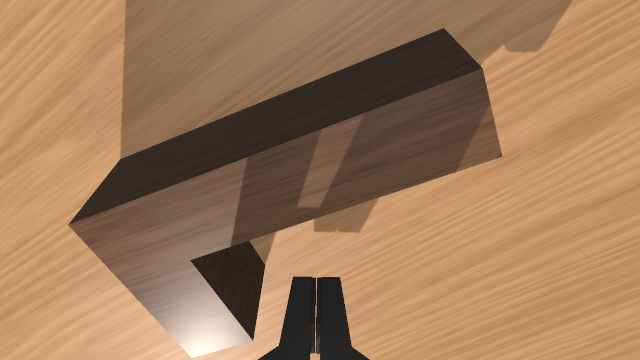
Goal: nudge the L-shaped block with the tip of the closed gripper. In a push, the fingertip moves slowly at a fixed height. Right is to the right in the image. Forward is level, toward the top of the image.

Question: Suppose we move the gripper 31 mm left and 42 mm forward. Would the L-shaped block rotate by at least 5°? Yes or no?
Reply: Yes

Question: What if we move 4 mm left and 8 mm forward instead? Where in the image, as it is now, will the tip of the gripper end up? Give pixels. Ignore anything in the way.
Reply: [300, 271]

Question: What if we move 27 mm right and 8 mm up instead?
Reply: [419, 314]

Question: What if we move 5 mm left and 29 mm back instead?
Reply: [301, 355]
